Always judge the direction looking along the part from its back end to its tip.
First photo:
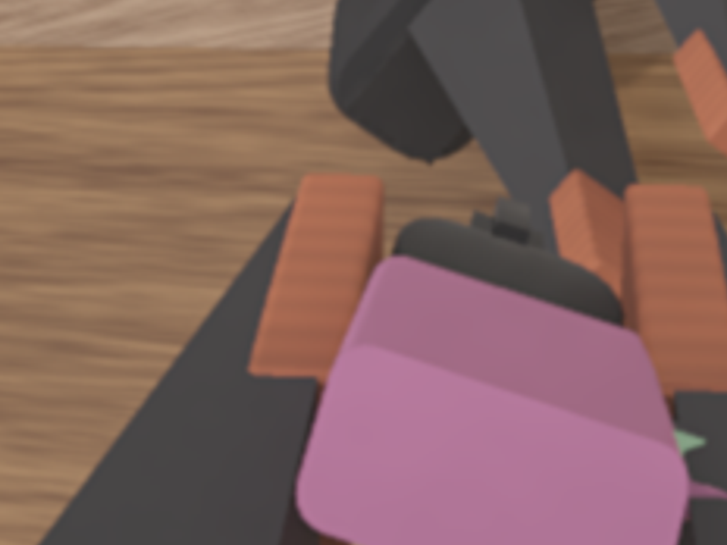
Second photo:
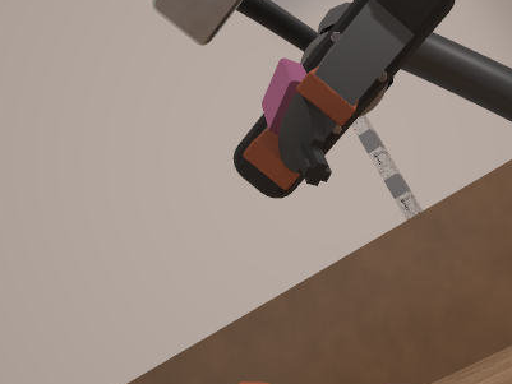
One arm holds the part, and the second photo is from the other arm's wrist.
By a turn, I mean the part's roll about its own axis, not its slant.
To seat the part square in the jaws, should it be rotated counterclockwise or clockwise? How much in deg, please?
Counterclockwise, 15°
